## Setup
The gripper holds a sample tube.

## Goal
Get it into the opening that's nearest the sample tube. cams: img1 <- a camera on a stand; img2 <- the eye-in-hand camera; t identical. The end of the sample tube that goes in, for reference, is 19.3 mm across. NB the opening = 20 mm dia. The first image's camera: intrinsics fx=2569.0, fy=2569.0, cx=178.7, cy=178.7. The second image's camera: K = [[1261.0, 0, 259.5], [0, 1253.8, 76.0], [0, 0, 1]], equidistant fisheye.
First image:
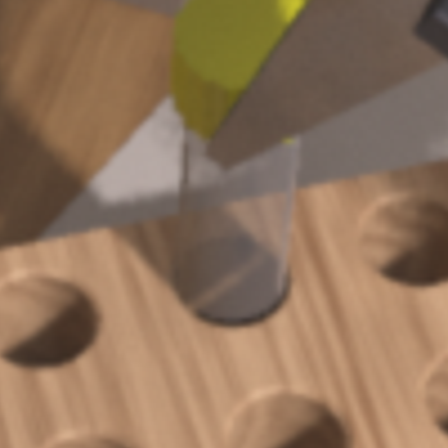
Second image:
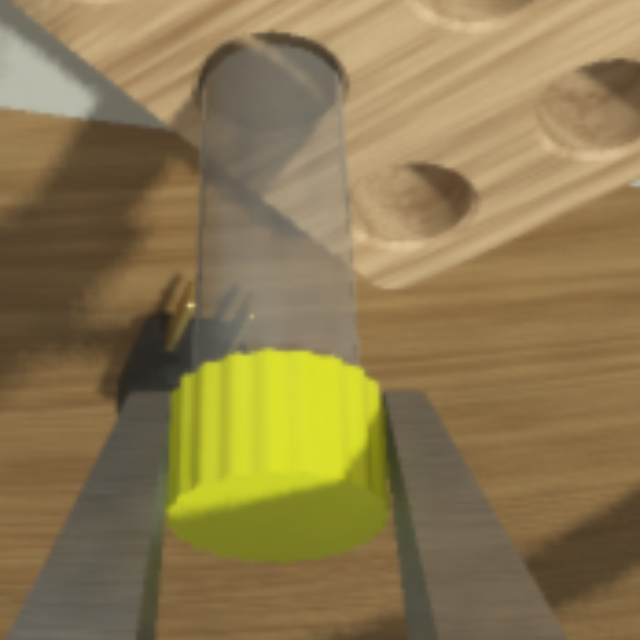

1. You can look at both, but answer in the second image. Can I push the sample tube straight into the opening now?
Yes. It's lined up and straight, so guide it straight in.
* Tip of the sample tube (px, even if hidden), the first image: (230, 278)
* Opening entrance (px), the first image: (230, 277)
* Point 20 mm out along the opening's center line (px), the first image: (235, 208)
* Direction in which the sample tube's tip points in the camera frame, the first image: [-0.03, 0.62, 0.78]
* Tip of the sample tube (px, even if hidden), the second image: (272, 89)
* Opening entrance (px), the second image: (270, 89)
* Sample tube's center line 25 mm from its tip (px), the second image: (274, 231)
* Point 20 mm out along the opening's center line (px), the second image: (271, 200)
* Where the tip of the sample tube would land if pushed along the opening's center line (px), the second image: (272, 88)
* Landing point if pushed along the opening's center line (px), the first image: (230, 279)
